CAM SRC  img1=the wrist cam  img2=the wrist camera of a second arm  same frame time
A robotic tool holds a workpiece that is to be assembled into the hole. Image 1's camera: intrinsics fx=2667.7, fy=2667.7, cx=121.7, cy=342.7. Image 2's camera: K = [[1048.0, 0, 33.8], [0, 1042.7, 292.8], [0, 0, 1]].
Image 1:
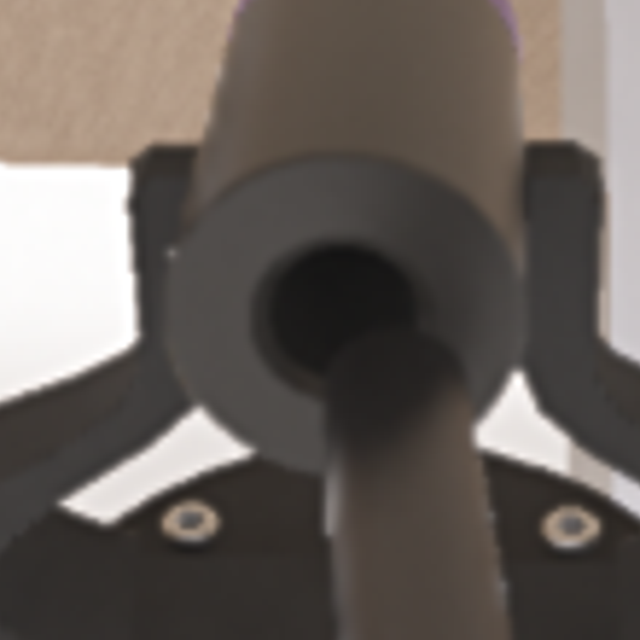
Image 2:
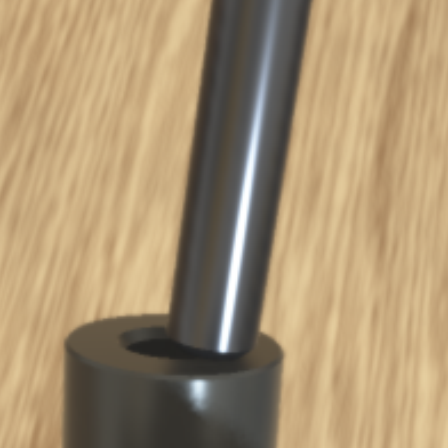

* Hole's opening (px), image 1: (342, 321)
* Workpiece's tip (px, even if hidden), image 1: (394, 382)
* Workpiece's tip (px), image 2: (209, 350)
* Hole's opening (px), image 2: (172, 341)
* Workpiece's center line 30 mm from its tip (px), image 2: (253, 51)
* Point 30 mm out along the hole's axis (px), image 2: (186, 53)
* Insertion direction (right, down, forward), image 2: [-0.01, 0.97, 0.25]
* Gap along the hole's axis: 0 mm
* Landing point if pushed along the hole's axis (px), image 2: (209, 354)
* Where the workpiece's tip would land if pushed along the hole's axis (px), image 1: (394, 379)
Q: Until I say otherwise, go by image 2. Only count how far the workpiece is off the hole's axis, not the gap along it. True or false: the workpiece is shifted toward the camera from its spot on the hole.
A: True
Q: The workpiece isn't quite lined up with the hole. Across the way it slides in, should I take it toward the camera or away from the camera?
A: away
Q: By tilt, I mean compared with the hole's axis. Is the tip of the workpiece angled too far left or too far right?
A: Too far left
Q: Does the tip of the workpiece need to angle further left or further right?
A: Further right
